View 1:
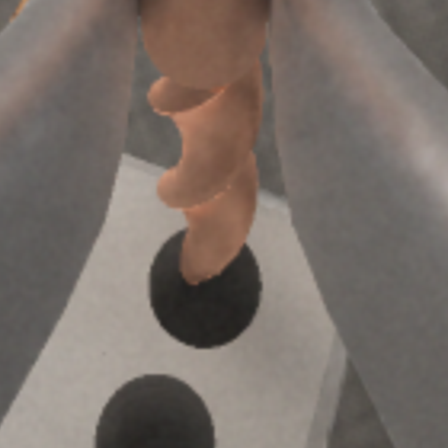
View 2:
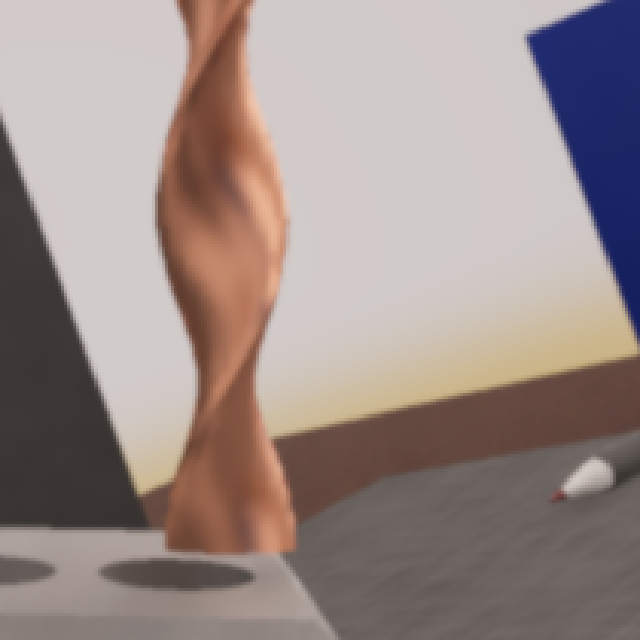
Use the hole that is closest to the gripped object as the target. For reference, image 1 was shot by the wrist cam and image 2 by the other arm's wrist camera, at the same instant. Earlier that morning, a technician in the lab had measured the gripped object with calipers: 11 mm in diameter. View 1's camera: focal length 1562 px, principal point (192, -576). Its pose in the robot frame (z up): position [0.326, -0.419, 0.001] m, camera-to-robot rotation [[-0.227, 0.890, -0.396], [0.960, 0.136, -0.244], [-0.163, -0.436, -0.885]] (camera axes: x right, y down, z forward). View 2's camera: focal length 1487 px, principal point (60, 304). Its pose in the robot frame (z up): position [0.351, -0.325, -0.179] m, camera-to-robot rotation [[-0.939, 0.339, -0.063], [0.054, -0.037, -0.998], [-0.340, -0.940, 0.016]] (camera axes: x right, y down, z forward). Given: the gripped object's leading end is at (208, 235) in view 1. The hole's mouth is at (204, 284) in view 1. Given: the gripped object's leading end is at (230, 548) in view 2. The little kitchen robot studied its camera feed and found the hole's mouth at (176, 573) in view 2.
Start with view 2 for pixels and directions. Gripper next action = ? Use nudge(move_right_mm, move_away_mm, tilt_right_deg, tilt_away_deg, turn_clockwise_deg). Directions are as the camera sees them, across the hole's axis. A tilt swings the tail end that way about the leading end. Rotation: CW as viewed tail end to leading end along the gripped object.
nudge(-4.4, -1.5, 3, 1, 0)
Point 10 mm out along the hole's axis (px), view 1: (204, 255)
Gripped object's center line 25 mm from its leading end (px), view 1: (207, 164)
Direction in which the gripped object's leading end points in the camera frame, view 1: [0.01, 0.68, 0.74]
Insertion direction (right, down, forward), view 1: [0.01, 0.71, 0.70]
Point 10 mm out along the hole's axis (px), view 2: (178, 453)
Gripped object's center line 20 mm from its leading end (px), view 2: (224, 309)
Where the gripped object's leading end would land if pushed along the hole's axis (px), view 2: (229, 571)
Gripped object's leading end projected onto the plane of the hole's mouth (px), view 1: (208, 241)
